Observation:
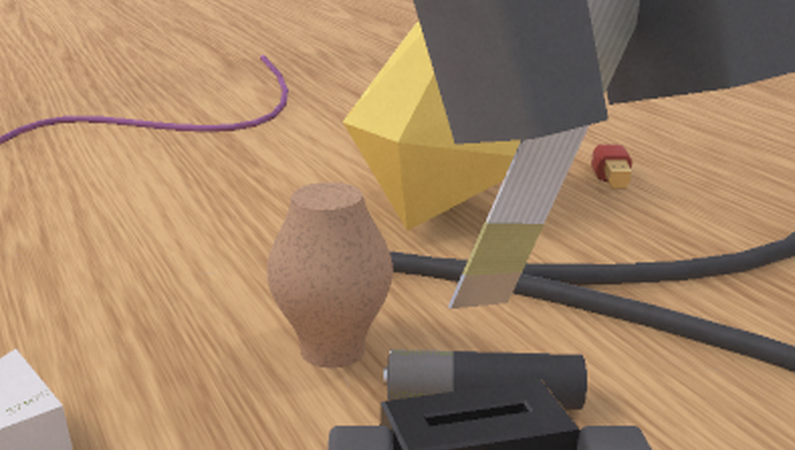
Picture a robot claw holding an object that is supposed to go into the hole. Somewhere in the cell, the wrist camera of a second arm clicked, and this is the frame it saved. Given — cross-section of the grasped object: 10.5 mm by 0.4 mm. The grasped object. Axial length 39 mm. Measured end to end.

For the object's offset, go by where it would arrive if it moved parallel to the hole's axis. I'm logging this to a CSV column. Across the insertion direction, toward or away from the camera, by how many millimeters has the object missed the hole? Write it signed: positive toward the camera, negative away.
-2.6
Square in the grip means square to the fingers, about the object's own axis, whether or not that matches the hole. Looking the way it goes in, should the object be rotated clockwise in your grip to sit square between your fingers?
Yes
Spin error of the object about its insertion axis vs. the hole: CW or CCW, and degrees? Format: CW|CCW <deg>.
CCW 28
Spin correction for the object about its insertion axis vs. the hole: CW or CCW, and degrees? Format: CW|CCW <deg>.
CW 28
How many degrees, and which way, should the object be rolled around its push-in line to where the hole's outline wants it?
28° clockwise.
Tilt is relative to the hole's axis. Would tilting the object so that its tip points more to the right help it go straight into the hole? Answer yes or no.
yes
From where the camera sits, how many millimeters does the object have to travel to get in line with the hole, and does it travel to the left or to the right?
1.0 mm, to the right
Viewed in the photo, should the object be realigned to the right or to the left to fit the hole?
Right
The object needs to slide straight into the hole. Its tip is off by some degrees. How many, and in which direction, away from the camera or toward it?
9 degrees, toward the camera.
